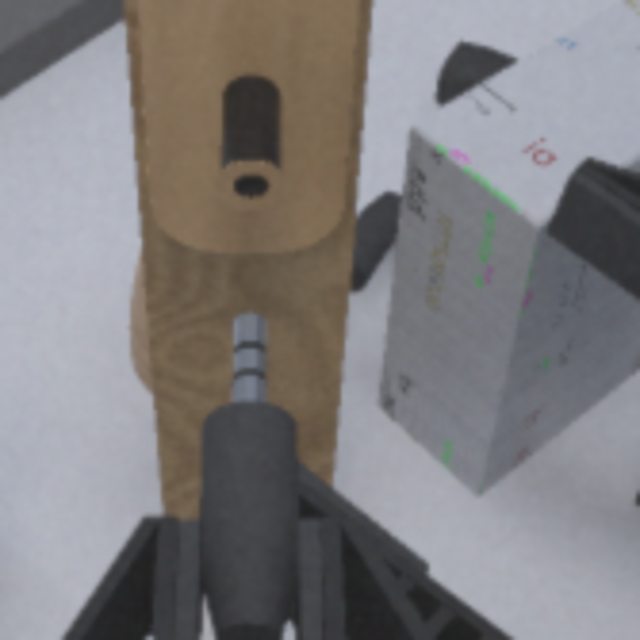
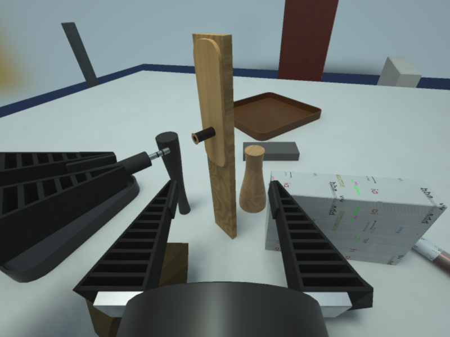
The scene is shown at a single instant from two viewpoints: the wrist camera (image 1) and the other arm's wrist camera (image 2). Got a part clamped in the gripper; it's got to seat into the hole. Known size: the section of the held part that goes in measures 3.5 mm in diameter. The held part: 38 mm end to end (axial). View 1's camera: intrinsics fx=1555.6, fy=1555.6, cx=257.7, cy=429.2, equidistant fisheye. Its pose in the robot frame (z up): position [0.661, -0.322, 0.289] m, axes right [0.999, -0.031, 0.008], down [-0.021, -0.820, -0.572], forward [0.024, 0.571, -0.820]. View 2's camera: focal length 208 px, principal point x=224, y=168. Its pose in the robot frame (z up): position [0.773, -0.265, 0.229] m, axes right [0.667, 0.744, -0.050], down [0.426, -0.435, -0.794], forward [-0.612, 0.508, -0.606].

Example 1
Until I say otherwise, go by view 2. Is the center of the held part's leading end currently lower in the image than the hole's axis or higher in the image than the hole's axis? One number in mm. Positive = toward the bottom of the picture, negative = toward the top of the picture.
0
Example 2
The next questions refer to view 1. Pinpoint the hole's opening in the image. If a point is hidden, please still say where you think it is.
x=251, y=186
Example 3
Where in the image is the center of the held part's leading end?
x=250, y=319
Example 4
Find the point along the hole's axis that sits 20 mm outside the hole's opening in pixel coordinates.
x=250, y=323
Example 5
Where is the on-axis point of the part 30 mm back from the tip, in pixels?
x=249, y=567
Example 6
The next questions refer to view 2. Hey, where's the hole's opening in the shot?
x=194, y=138
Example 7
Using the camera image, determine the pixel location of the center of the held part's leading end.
x=169, y=149
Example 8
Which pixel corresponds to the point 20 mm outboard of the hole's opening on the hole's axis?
x=168, y=150
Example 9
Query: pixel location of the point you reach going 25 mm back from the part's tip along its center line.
x=129, y=166
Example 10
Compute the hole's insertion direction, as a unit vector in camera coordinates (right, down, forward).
[0.77, -0.42, 0.49]
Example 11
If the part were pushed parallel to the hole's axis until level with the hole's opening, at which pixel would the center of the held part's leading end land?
x=194, y=138
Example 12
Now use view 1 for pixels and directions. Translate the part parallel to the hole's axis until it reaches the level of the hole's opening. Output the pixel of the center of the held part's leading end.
x=251, y=186
